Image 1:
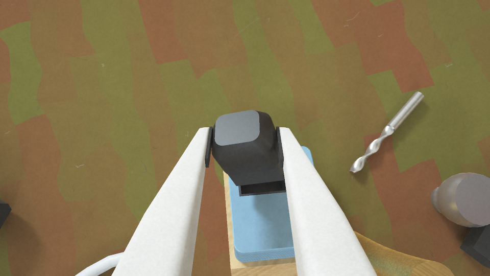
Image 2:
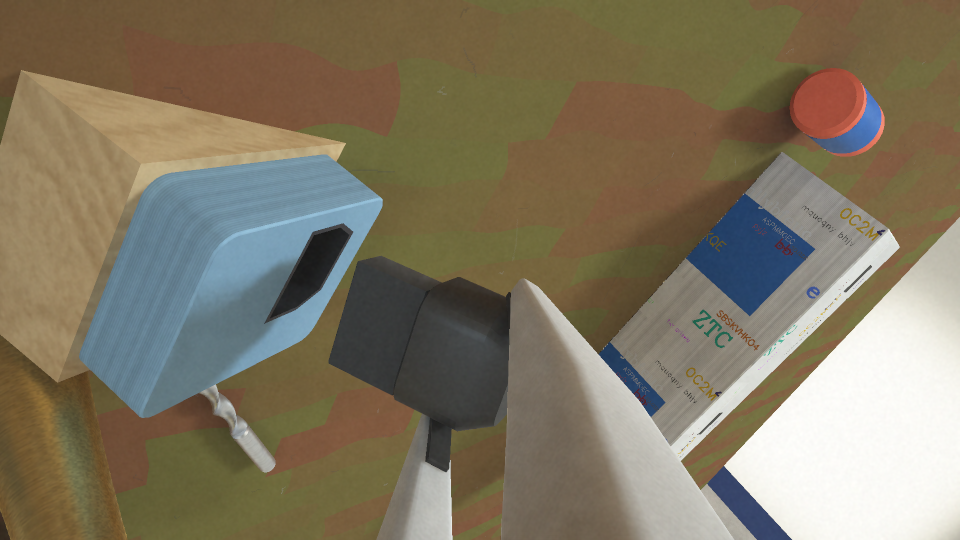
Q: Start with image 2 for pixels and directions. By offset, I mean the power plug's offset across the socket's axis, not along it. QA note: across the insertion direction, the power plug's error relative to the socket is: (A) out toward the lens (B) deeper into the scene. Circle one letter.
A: A
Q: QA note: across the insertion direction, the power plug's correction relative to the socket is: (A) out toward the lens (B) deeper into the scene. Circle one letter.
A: B
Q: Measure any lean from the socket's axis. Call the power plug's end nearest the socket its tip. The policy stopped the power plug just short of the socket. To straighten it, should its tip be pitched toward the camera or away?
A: Its tip should be pitched toward the camera.
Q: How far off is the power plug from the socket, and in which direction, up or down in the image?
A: 0.7 mm up
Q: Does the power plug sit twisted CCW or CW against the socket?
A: It sits twisted 5.7° CW.
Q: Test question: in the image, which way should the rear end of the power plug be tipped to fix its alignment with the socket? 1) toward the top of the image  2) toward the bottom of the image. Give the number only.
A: 2
